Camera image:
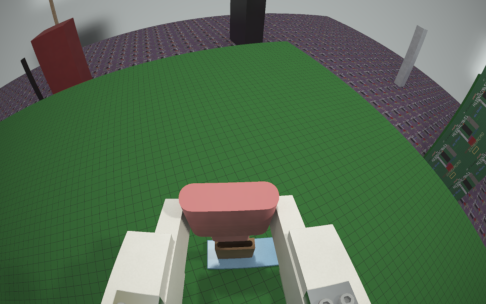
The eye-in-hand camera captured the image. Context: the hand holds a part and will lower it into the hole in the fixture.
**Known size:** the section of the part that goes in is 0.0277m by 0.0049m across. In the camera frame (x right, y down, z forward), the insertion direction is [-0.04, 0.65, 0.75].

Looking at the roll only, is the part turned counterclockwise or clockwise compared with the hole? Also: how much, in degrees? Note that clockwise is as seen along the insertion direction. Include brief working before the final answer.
Across its tip, its midline runs from [213, 238] to [247, 237]
Matched to the hole, that would run from [213, 238] to [247, 237]
So it's rolled about 0°
Answer: 0 deg
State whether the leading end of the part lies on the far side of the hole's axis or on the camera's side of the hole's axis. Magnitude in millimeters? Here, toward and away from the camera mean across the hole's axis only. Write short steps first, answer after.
Tip at [230, 238], hole at [234, 244]
Gap along the axis ≈ 10.0 mm
Pushed straight in, it lands at [230, 242]
Its miss has a component of 2.0 px away from the camera
Scale that way ≈ 1.17 px/mm
Offset = 2.0 / 1.17 = 1.7 mm
Answer: 1.7 mm to the far side
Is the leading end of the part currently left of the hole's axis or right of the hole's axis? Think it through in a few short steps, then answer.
Tip at [230, 238], hole at [234, 244]
Gap along the axis ≈ 10.0 mm
Pushed straight in, it lands at [230, 242]
Its miss has a component of 4.2 px left
Scale that way ≈ 1.26 px/mm
Offset = 4.2 / 1.26 = 3.3 mm
Answer: Left
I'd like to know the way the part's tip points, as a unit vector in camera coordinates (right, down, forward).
[-0.04, 0.65, 0.75]
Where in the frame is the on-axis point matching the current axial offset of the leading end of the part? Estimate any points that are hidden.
[234, 240]
